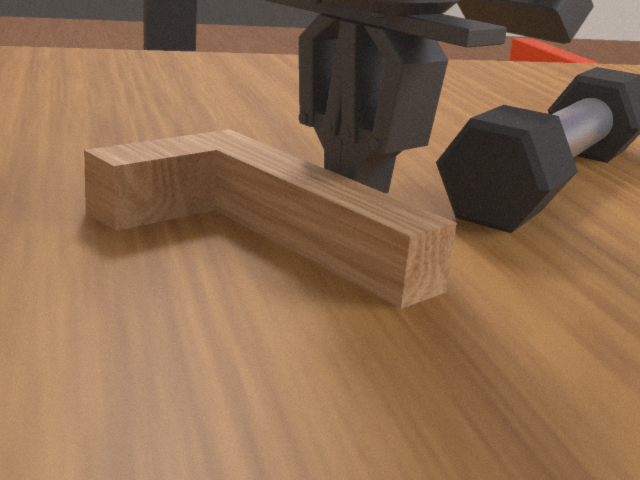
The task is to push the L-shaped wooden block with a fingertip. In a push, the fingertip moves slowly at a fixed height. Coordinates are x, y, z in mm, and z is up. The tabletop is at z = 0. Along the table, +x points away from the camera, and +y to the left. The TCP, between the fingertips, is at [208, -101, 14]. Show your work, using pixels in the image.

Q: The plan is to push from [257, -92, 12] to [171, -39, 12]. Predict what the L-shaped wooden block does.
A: Center of mass: [262, 199]
Path: [331, 160] to [190, 218]
Looking along the push, its line passes 9 mm right of the center of mass.
Pushing on the right turns it counterclockwise.
Answer: It slides, and turns counterclockwise by about 30° (seen from above).
